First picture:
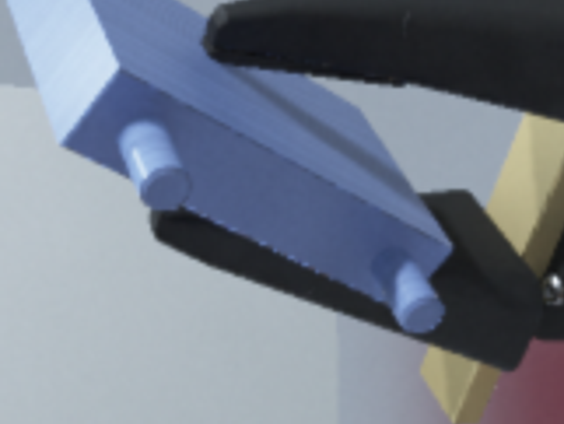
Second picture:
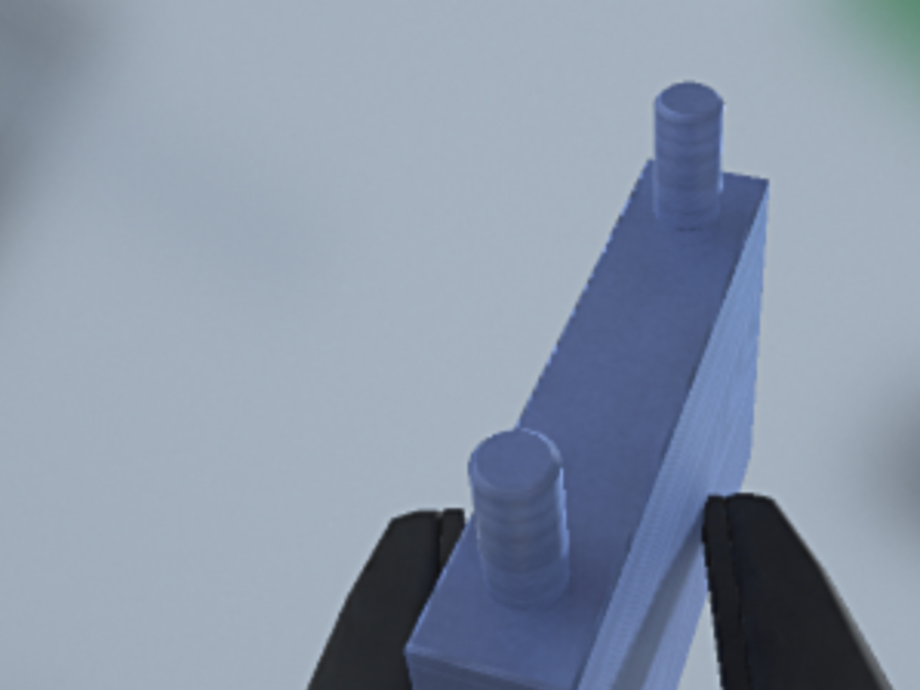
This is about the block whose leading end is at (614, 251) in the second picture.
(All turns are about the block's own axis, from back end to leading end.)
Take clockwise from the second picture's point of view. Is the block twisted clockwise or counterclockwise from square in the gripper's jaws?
Clockwise
